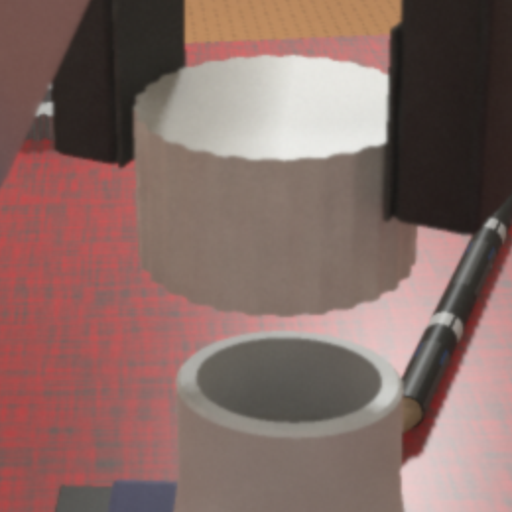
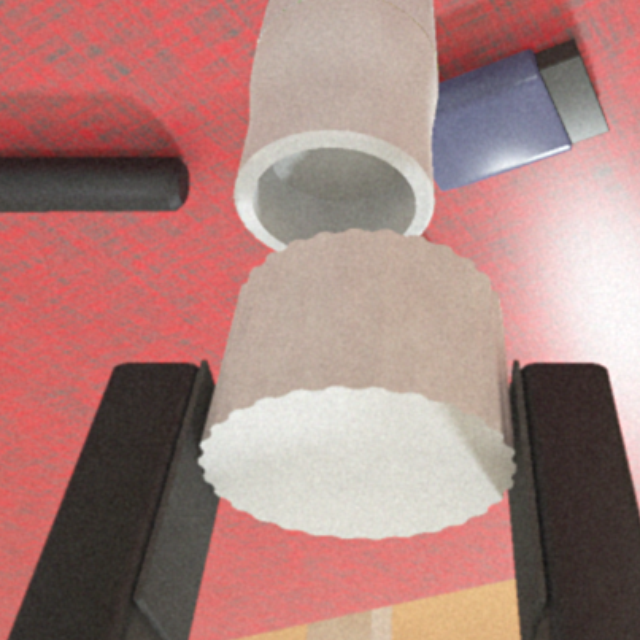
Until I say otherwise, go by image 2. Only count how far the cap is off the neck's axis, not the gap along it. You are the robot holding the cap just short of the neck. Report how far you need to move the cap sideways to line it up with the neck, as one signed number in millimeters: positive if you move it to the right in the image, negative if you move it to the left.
-6.1 mm

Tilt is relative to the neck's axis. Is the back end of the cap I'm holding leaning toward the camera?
Yes.

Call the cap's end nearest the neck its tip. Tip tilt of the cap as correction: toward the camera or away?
As correction, the tip should be tilted 3° toward the camera.

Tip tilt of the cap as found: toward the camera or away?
As found, the tip is tilted 3° away from the camera.

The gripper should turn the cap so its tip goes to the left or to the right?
So the tip goes to the left.

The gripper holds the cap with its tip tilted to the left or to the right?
The tip is tilted to the right.

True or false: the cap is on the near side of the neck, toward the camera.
False

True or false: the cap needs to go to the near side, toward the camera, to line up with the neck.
True

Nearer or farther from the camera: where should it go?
nearer
